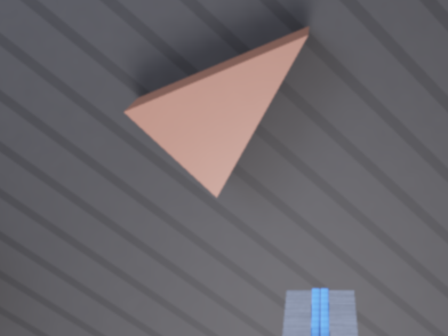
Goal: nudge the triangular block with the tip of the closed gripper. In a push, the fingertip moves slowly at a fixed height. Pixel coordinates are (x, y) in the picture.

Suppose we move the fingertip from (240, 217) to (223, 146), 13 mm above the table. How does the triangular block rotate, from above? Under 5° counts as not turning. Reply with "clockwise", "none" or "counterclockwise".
clockwise
